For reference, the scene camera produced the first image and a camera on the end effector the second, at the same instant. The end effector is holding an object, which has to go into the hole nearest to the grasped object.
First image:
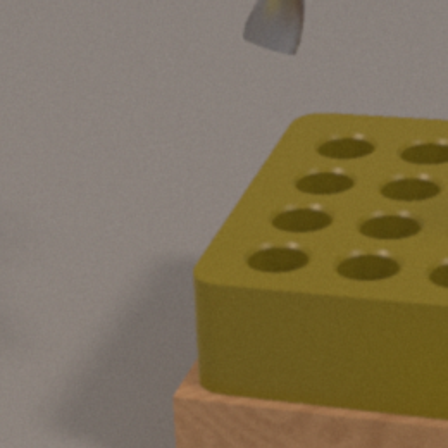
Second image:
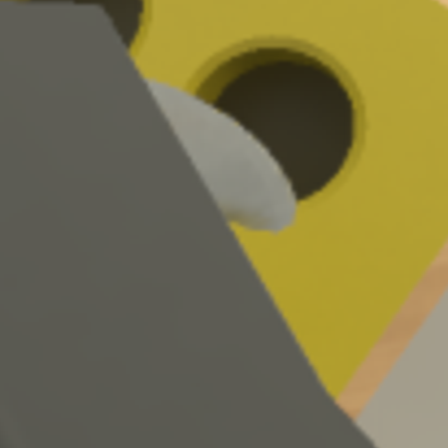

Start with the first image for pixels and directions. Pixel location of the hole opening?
[278, 256]
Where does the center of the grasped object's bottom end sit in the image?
[268, 46]
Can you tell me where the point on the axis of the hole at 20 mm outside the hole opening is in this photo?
[274, 159]
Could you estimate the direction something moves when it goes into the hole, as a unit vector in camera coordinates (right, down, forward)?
[0.11, 0.86, 0.50]
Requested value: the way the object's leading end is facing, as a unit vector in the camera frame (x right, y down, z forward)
[-0.21, 0.88, 0.43]
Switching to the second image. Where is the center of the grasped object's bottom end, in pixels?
[218, 166]
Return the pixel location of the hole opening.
[268, 127]
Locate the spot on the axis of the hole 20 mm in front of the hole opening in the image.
[252, 118]
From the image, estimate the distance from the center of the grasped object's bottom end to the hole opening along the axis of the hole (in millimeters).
41.0 mm
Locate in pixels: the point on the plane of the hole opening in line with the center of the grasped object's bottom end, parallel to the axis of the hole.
[260, 173]
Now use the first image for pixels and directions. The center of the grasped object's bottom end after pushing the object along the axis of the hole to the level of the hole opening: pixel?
[275, 249]
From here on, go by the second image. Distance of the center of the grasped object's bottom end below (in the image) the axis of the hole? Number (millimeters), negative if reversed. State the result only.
3.3
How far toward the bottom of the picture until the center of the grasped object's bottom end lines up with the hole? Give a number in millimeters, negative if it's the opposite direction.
-3.3
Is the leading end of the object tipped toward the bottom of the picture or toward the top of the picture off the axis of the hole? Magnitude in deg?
up, 1°
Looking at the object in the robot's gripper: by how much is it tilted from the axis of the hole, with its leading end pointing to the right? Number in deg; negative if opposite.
19
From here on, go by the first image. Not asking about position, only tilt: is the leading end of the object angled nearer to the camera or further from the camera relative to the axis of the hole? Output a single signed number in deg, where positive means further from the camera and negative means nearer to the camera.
-6
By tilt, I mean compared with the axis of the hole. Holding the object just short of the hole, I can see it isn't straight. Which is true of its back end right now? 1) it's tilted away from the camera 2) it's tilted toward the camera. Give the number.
1
